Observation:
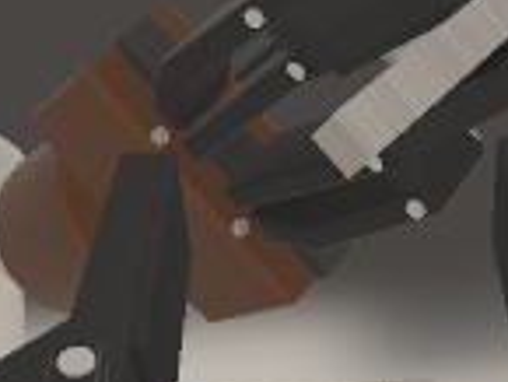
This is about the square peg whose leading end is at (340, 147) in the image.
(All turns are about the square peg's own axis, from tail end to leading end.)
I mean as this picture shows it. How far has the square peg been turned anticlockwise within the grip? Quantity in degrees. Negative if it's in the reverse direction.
12
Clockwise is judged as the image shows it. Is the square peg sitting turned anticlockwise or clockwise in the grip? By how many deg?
anticlockwise, 12 deg
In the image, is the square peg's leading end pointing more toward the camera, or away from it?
toward
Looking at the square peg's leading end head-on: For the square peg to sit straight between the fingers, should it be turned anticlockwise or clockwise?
clockwise
